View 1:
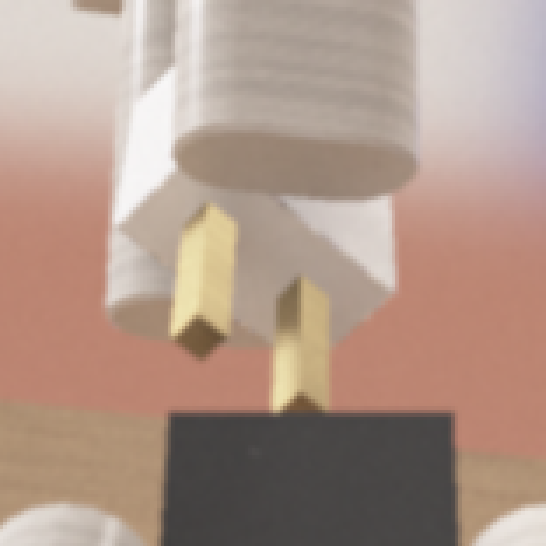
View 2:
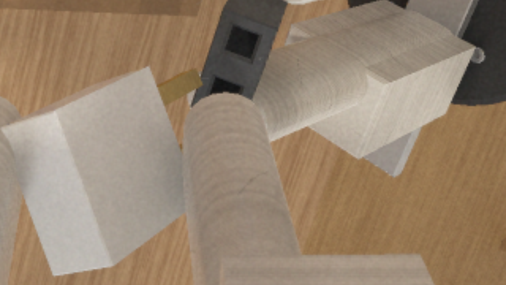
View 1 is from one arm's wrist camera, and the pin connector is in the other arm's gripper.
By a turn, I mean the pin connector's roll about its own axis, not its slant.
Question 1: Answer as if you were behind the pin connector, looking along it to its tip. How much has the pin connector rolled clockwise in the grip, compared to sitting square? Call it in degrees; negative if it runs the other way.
-26.0
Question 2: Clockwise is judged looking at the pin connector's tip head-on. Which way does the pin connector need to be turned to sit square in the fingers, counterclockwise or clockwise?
Counterclockwise
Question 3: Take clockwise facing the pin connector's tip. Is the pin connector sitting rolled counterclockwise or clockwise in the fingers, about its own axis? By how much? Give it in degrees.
Clockwise, 26.0°
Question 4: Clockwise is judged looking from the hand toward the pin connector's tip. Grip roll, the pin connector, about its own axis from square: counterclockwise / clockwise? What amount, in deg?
Counterclockwise, 26.0°
